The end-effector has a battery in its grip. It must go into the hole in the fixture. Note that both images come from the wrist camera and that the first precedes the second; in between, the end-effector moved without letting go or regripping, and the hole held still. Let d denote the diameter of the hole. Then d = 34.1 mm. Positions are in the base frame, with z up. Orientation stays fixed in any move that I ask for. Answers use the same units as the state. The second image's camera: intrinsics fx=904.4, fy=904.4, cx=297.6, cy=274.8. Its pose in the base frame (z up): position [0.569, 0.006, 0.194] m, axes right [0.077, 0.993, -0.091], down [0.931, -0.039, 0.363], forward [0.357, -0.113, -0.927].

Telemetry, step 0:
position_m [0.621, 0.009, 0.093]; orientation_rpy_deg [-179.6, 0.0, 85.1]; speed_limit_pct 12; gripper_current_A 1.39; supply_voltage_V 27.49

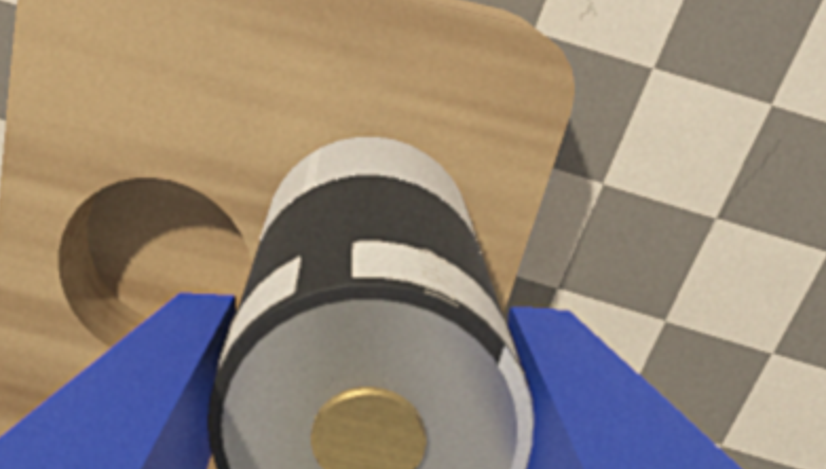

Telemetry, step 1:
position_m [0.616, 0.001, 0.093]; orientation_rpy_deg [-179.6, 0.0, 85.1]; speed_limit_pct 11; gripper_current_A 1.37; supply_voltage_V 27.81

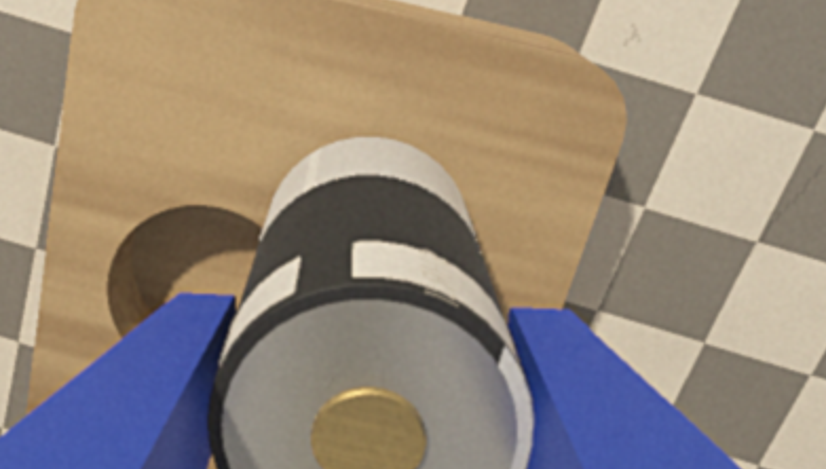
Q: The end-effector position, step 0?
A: [0.621, 0.009, 0.093]
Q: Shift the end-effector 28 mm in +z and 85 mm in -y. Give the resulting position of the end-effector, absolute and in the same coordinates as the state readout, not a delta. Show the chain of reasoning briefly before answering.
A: Now at [0.616, 0.001, 0.093]
Move by [0.000, -0.085, 0.028]
x: 0.616 + 0.000 = 0.616
y: 0.001 - 0.085 = -0.084
z: 0.093 + 0.028 = 0.121
=> [0.616, -0.084, 0.121]
